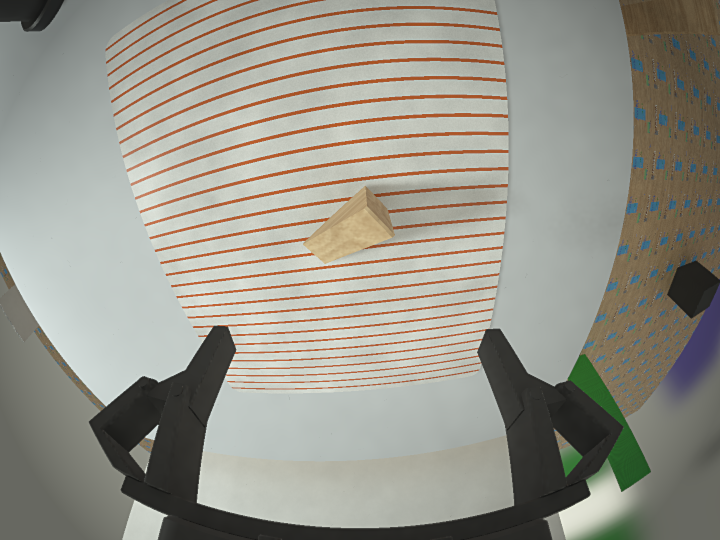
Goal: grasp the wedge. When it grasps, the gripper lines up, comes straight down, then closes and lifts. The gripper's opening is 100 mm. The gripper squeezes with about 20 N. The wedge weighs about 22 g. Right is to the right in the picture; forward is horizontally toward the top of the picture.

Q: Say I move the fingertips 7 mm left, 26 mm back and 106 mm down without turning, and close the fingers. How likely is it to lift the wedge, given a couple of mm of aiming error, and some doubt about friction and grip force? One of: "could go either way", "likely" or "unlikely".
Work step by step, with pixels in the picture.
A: Open fingertips: (282, 264) and (415, 265)
Their height above the table: 8 mm
Way in: clear.
The fingers overlap it by 4 mm from their tips.
They meet a corner or a slope.
That's too steep for friction to hold.
Answer: unlikely

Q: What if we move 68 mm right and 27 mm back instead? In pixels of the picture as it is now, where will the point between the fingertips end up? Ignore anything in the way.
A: (499, 376)

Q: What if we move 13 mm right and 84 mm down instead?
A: (377, 246)

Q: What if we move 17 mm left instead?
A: (311, 344)

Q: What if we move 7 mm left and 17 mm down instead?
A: (340, 316)
